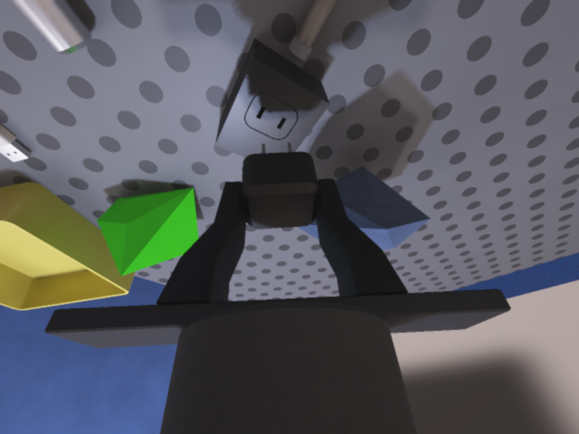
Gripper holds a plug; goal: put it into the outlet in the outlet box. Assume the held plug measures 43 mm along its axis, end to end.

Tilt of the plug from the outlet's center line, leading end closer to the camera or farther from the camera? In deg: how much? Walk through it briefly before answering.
If it were straight, the plug would be seen about 35° from end-on
It's seen about 35° from end-on
Its back end leans 35 - 35 = 0°
Answer: 0°
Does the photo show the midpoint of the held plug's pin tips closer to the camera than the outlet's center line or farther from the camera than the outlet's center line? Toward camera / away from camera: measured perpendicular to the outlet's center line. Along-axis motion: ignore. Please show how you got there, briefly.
Leading end at [276, 148], outlet at [271, 118]
Gap along the axis ≈ 22.2 mm
Pushed straight in, it lands at [274, 124]
Its miss has a component of 6.3 px farther from the camera
Scale that way ≈ 1.7 px/mm
Offset = 6.3 / 1.7 = 3.7 mm
Answer: farther
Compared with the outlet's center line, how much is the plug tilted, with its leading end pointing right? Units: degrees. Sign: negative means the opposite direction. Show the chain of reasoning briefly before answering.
Leading end at [276, 148]
30 mm back along its center line: [279, 189]
If it were straight, that would be at [279, 190]
The difference has a component of 0.1 px left
At about 2.37 px/mm, that's 0.1 / 2.37 = 0.0 mm
Its back end leans asin(0.0 / 30) = 0° that way
Answer: 0
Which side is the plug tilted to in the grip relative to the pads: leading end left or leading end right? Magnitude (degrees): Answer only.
2° left
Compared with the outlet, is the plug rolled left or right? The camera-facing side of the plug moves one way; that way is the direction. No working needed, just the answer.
left
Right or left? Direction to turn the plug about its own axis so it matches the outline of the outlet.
right
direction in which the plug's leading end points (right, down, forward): [-0.08, -0.76, 0.64]
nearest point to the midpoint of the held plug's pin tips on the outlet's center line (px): [273, 141]
